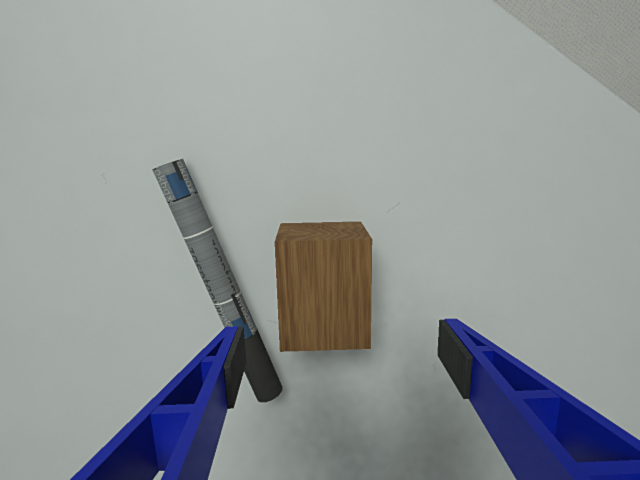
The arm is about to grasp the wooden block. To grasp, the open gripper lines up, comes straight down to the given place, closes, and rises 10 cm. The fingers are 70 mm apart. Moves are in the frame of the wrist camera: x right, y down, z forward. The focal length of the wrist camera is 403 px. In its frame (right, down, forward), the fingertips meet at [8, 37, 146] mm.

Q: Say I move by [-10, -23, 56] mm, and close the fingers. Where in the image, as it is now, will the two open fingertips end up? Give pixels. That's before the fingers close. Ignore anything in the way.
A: [246, 268] and [385, 263]

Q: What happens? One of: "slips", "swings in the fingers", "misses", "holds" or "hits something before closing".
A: holds

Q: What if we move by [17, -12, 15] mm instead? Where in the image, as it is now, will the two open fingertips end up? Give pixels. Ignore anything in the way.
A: [293, 303] and [468, 297]

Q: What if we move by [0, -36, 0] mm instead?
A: [245, 244] and [437, 238]
